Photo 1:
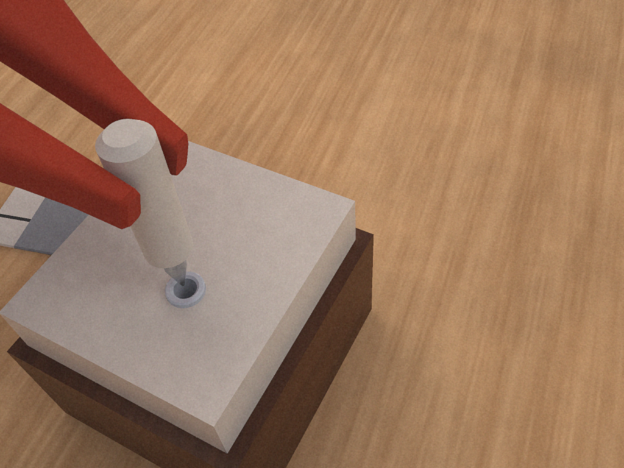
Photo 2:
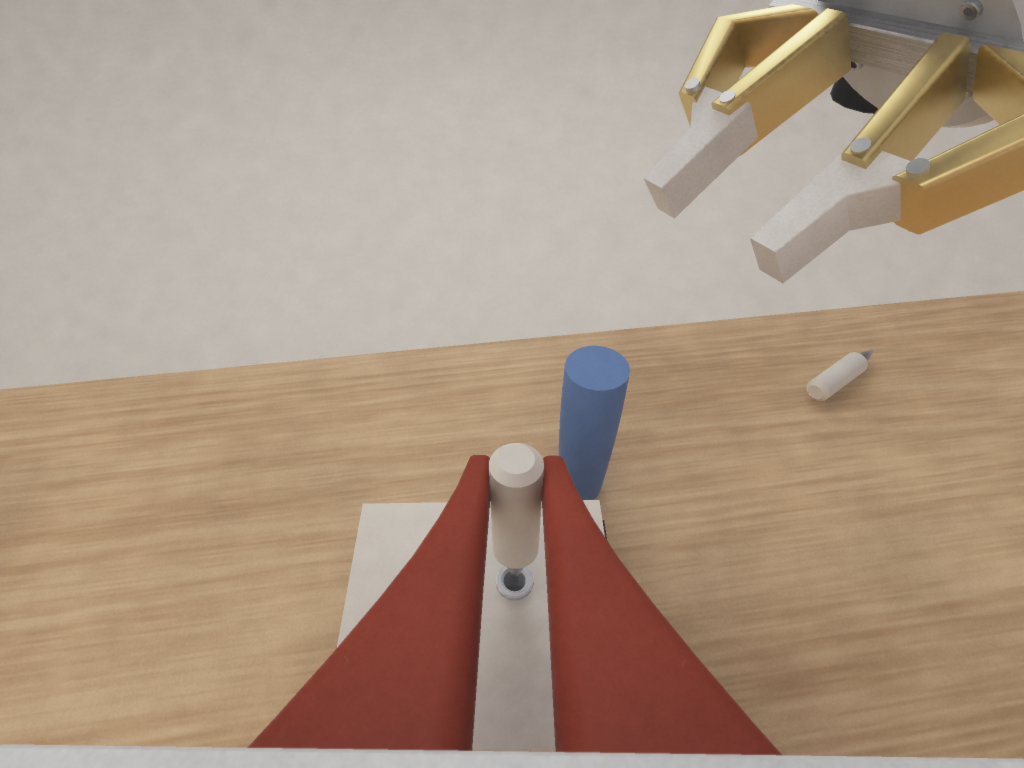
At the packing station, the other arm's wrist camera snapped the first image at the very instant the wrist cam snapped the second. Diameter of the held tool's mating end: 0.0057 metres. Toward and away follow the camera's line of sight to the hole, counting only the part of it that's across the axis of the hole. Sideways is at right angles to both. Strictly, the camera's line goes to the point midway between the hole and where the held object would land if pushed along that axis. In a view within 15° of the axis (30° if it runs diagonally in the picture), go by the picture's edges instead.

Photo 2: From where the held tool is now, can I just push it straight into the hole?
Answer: Yes. It's lined up and straight, so guide it straight in.
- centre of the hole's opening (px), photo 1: [184, 287]
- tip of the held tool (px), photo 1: [182, 284]
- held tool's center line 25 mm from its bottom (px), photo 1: [159, 224]
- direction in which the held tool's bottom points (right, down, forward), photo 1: [0.06, 0.61, 0.79]
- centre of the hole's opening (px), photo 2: [514, 579]
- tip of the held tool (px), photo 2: [515, 576]
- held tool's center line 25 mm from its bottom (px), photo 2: [515, 529]
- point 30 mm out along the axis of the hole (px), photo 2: [515, 521]
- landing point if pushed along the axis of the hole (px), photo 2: [515, 579]
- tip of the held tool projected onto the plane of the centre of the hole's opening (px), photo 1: [184, 287]
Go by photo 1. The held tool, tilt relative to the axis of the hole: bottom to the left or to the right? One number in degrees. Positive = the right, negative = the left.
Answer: 0
